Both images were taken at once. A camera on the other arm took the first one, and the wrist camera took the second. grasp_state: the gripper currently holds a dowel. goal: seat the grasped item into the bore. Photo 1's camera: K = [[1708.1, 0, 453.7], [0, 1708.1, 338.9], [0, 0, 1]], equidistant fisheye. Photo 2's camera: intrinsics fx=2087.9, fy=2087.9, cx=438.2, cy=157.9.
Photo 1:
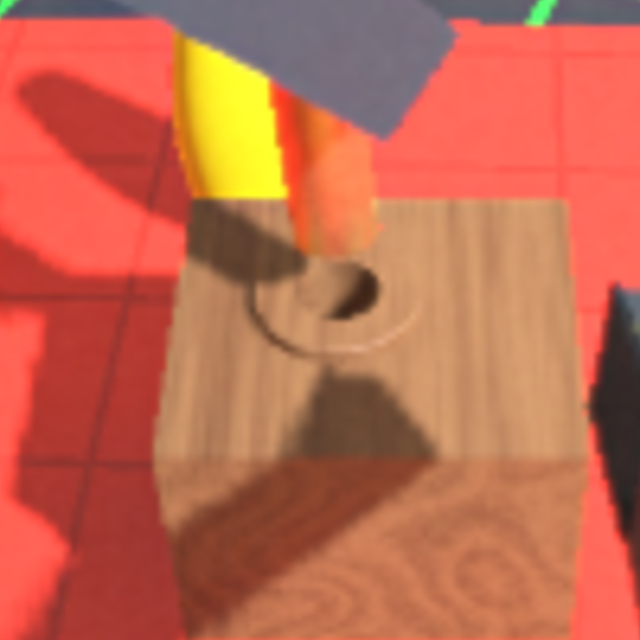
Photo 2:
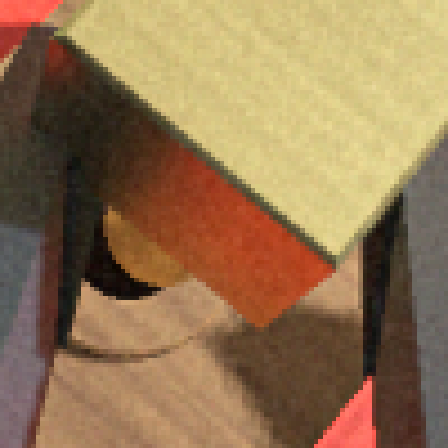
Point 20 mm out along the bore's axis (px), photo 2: (162, 190)
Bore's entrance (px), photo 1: (338, 290)

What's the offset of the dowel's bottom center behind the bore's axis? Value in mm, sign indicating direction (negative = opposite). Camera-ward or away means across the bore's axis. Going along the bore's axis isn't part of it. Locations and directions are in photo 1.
-1.9

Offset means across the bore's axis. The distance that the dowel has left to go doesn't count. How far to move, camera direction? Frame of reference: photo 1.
1.9 mm away from the camera.
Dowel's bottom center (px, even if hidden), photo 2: (163, 229)
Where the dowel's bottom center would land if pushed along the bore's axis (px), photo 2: (145, 255)
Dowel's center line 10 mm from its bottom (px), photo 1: (326, 171)
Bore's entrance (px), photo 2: (127, 244)
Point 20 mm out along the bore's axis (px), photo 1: (331, 162)
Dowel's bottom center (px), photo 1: (336, 237)
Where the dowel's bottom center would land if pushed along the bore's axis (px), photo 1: (339, 301)
